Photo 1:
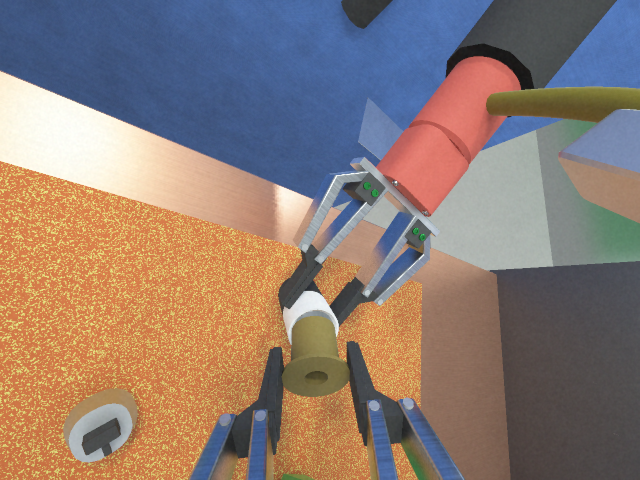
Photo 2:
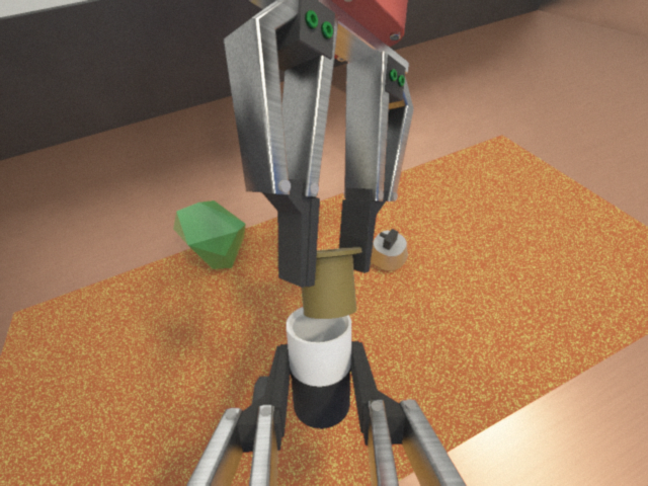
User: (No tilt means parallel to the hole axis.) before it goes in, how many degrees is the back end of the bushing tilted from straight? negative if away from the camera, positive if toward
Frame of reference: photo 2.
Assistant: -20°
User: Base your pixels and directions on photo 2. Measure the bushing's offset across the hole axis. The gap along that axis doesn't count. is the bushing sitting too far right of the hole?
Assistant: yes
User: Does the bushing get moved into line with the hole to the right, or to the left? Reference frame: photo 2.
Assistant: left
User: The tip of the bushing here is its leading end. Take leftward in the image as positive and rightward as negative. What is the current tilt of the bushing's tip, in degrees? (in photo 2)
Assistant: -3°
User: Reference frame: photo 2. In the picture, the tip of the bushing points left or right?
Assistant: right
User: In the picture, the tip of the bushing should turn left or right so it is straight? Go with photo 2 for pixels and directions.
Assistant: left
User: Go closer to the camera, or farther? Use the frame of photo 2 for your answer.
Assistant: Farther.
